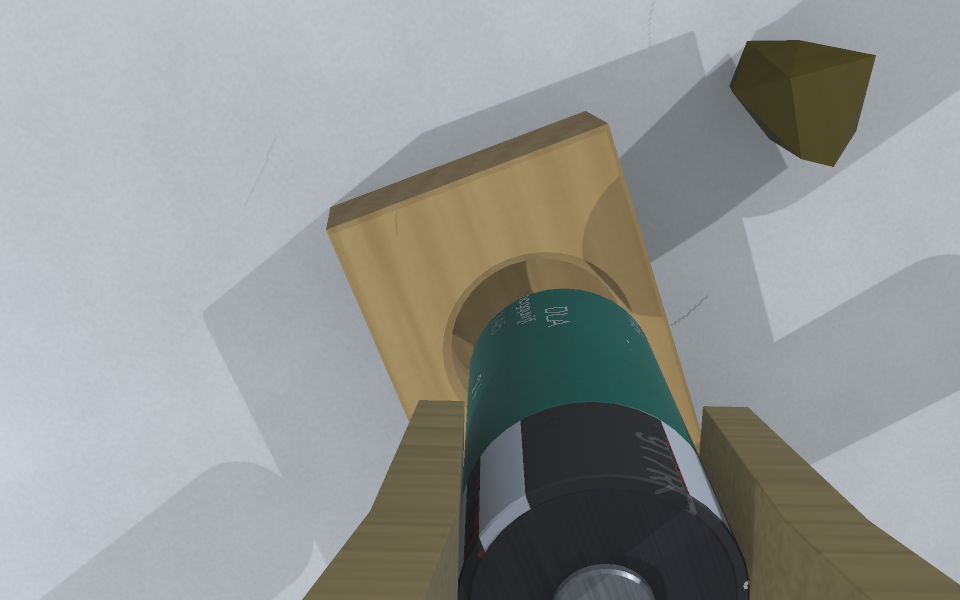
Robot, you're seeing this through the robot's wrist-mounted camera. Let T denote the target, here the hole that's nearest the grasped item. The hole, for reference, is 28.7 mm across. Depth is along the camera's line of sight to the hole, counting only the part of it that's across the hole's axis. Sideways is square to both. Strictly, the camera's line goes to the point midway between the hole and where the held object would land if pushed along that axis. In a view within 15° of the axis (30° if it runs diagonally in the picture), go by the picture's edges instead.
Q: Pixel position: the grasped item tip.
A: (561, 375)
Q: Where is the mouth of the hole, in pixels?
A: (540, 346)
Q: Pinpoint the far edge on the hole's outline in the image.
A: (574, 417)
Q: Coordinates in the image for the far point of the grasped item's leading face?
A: (596, 449)
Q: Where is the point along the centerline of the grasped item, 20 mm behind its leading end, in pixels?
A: (573, 443)
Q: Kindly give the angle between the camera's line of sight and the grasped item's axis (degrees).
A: 24
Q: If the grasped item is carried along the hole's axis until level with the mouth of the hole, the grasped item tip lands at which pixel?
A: (538, 328)
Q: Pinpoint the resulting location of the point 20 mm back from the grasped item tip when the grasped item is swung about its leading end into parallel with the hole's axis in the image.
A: (594, 441)
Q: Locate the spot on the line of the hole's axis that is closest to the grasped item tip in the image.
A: (563, 395)
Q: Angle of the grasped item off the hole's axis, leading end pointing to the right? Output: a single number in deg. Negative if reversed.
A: 7
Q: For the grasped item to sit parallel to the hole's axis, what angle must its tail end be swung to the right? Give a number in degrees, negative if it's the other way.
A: 7
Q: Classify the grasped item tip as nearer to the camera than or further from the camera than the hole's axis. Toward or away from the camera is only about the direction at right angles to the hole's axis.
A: Nearer
